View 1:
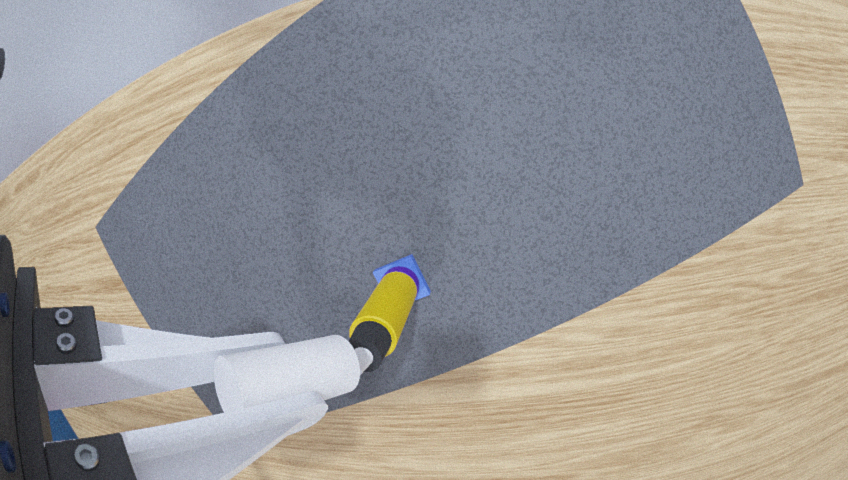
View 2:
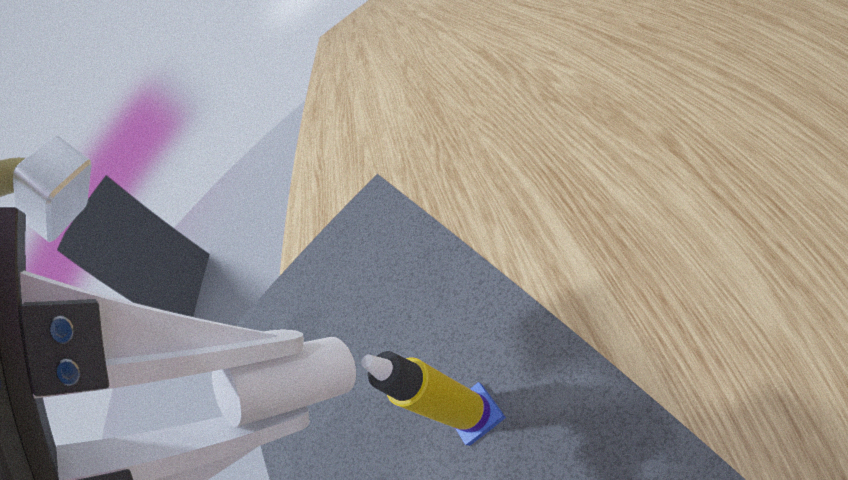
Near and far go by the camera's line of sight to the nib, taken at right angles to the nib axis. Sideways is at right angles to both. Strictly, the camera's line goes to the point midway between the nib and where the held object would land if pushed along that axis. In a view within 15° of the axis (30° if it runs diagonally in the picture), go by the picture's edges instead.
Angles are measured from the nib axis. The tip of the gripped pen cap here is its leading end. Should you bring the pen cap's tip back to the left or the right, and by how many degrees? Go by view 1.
The left, 33°
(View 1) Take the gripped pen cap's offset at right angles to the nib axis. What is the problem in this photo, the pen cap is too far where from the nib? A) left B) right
A
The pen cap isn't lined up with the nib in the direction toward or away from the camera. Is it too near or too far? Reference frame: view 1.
Too near
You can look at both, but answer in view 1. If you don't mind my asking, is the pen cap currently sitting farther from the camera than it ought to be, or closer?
closer
